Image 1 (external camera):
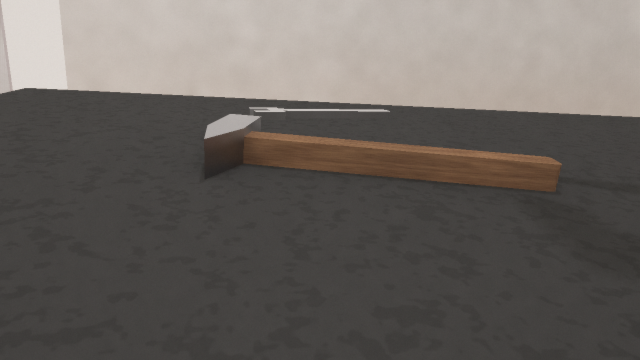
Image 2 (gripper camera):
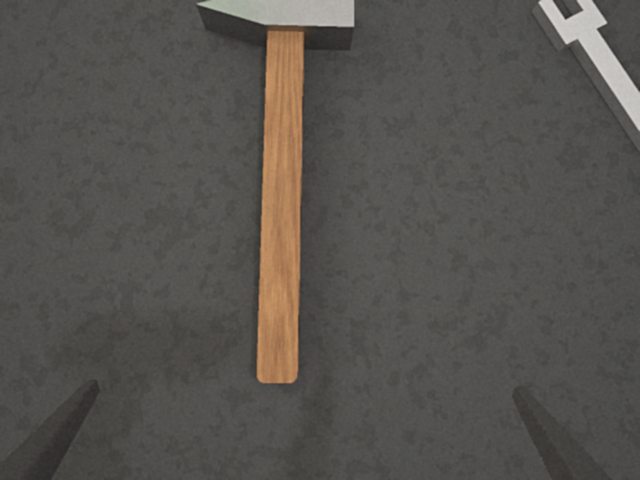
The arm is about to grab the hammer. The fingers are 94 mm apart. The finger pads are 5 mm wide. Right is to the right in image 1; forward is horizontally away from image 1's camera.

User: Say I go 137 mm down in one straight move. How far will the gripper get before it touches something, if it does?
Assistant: About 127 mm
